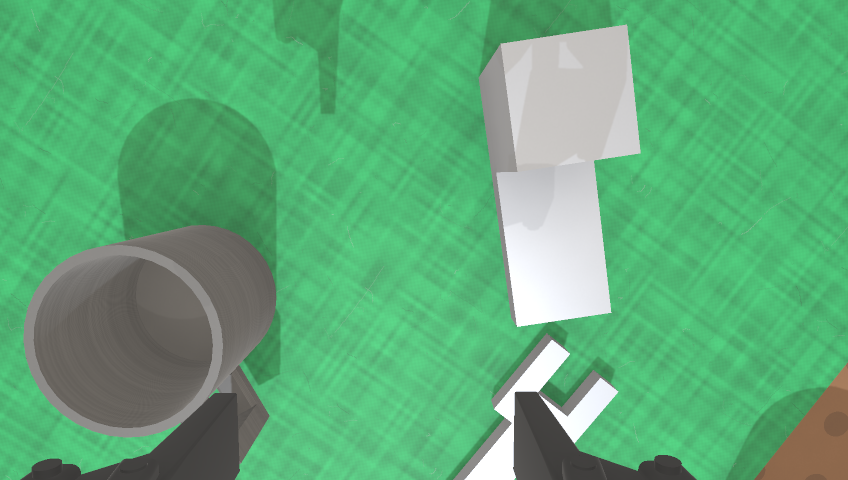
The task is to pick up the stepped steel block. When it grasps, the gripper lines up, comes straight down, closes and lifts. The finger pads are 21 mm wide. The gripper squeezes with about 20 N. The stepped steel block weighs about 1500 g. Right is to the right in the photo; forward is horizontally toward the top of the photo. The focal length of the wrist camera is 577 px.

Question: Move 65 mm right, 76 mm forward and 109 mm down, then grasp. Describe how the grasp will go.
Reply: It's held firmly, and lifts cleanly.

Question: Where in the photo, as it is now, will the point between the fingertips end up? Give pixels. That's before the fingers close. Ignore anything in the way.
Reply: [545, 147]

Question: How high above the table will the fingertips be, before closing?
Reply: 27 mm
